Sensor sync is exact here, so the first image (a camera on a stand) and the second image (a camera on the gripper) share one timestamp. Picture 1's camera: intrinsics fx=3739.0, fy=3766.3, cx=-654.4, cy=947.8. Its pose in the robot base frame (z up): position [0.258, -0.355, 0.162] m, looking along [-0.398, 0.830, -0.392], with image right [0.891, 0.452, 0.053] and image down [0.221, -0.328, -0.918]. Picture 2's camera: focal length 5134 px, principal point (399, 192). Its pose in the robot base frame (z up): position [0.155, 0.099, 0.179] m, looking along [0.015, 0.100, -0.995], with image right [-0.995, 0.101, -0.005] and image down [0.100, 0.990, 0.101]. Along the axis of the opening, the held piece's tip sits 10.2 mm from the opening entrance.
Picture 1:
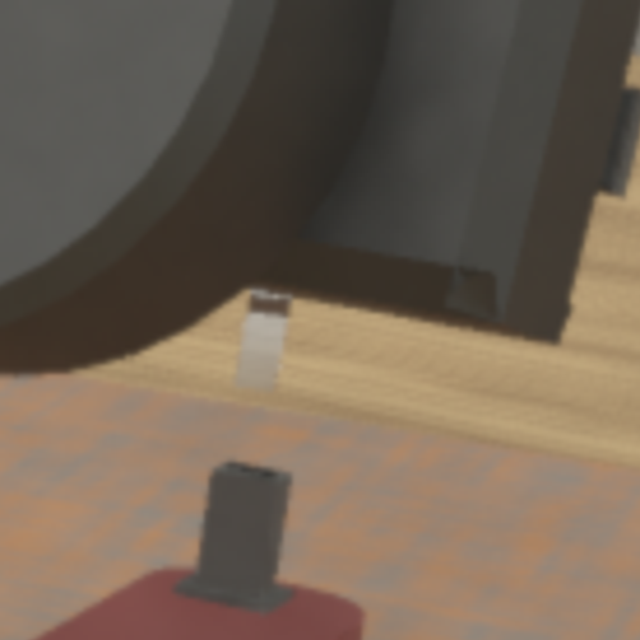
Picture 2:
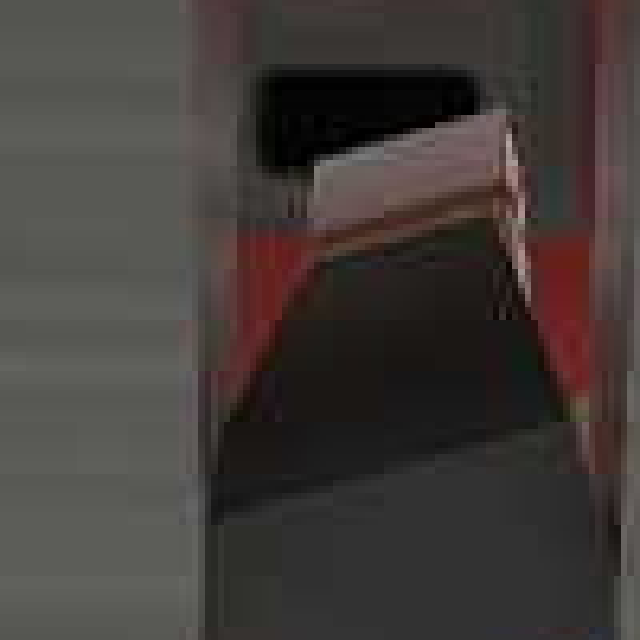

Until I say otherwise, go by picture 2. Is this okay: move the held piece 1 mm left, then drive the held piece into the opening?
No. Swing the held piece's back end 6° up in the image, pivoting on its tip. Turn it 17° clockwise, as seen from its back end. Then make that move, and push it straight in.
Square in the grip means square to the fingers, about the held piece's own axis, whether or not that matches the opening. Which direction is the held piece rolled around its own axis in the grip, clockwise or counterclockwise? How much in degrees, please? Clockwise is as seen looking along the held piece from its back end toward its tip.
17° counterclockwise
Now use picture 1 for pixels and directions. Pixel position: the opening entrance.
(252, 469)
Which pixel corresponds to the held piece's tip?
(254, 388)
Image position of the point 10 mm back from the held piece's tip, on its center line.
(269, 308)
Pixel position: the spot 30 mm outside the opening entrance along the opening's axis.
(287, 233)
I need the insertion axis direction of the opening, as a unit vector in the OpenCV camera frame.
[-0.05, 0.92, 0.39]
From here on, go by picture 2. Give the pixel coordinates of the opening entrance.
(368, 123)
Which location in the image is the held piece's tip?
(418, 166)
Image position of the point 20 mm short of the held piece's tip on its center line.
(413, 346)
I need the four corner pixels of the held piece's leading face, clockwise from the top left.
(313, 159), (503, 105), (523, 172), (333, 226)
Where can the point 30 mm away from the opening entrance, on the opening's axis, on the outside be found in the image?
(354, 244)
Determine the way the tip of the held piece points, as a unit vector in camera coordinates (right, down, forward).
[0.01, -0.20, 0.98]
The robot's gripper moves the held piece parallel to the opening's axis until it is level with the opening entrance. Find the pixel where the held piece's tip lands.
(418, 130)
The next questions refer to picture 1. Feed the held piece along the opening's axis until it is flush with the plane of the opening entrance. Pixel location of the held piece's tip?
(242, 467)
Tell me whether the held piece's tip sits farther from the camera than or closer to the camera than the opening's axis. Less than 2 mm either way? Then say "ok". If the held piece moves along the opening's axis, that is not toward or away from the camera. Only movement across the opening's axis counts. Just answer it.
ok
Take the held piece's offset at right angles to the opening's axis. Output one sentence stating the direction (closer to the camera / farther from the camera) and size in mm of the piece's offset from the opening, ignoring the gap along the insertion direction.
The piece is 1 mm farther from the camera.
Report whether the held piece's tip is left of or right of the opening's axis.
Left
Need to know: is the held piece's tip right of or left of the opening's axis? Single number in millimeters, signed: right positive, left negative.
-1
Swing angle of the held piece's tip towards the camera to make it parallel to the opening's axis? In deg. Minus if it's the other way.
-6
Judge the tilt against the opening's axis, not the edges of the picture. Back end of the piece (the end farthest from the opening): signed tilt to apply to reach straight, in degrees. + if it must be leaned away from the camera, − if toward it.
-6°
